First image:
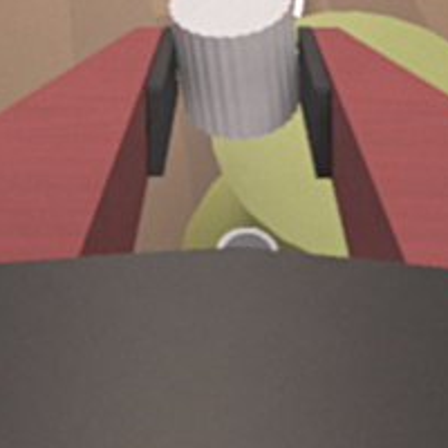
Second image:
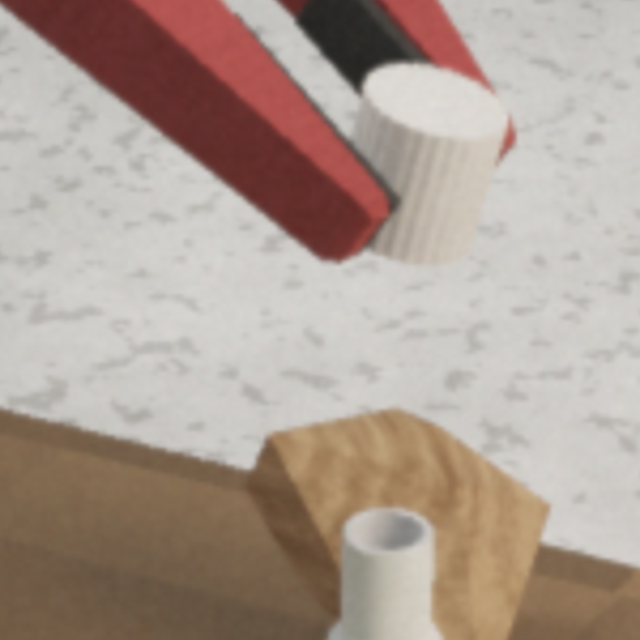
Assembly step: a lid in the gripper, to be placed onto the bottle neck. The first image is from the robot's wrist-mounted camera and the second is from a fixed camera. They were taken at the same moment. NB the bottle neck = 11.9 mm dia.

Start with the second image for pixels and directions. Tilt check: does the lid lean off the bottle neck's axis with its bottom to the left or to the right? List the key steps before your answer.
Bottom at [401, 226]
10 mm back along its center line: [420, 159]
If it were straight, that would be at [403, 155]
The difference has a component of 17.1 px to the right
At about 8.0 px/mm, that's 17.1 / 8.0 = 2.1 mm
Its back end leans asin(2.1 / 10) = 12° that way, so its bottom points to the left
Final answer: left
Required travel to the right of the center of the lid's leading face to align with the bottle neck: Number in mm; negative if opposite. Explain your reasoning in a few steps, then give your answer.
Bottom at [401, 226], bottle neck at [388, 530]
Gap along the axis ≈ 44.1 mm
Pushed straight on, it lands at [392, 529]
Its miss has a component of 4.0 px to the right
Scale that way ≈ 7.66 px/mm
Offset = 4.0 / 7.66 = 0.5 mm
Final answer: -0.5
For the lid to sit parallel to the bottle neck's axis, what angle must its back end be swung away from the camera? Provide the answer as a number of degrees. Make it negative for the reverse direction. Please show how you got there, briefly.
If it were straight, the lid would be seen about 64° from end-on
It's seen about 62° from end-on
Its back end leans 64 - 62 = 2° nearer to the camera, so its bottom points further from the camera
Final answer: 2
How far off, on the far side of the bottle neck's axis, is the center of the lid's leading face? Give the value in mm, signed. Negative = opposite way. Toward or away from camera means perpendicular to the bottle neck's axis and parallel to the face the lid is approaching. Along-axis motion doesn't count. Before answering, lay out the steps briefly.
The second image: bottom at [401, 226], bottle neck at [388, 530]
The first image: bottom at [242, 98], bottle neck at [247, 257]
Let g be the gap along the axis, d the offset away from the second image's camera, and s the offset to the right in the second image
s ≈ 0.5 mm
In the second image it looks 38.3 mm out along the axis: 0.86 g + 0.5 d = 38.3
In the first image it looks 22.5 mm out along the axis: 0.51 g - 0.53 d + 0.68 s = 22.5
Solving: g = 44.1 mm, d = 0.7 mm
Final answer: 0.7
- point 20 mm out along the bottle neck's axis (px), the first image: [247, 191]
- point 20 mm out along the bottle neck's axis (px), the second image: [392, 396]
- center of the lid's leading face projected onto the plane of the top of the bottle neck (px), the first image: [243, 256]
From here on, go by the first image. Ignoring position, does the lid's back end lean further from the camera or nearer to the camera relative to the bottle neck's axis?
further
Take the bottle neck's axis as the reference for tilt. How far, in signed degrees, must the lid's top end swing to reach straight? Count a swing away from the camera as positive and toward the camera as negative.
-11°
